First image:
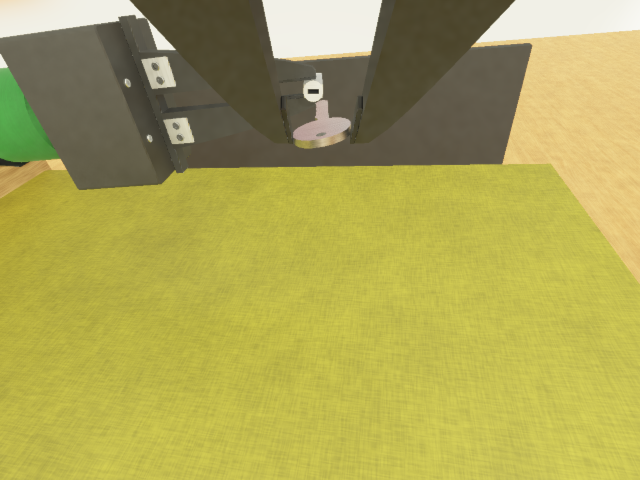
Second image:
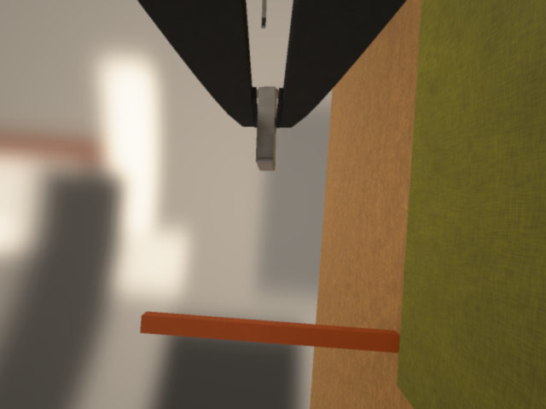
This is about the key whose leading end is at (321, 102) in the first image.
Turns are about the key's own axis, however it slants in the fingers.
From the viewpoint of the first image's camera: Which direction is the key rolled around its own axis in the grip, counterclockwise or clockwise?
counterclockwise

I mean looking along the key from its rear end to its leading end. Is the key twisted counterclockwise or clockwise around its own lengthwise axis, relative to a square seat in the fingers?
counterclockwise

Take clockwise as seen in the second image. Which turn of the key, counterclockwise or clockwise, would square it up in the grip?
counterclockwise
